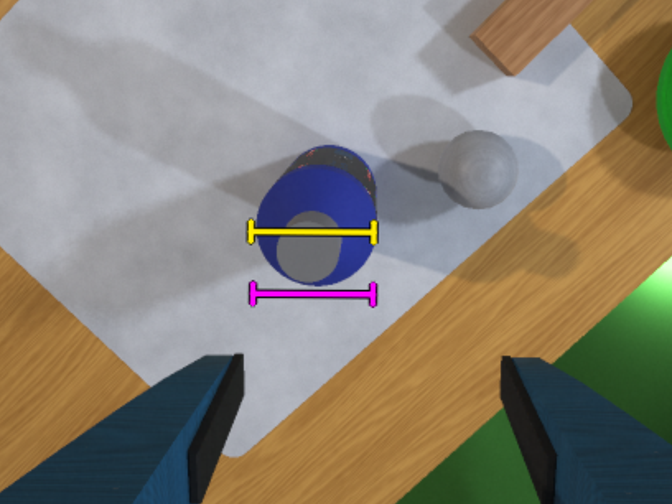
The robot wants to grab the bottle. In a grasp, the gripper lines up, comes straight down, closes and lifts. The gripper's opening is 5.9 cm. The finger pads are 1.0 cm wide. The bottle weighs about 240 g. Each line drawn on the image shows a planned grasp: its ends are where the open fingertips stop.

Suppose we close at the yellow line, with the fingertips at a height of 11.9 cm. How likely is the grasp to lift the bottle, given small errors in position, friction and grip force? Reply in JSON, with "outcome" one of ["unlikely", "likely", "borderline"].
{"outcome": "likely"}
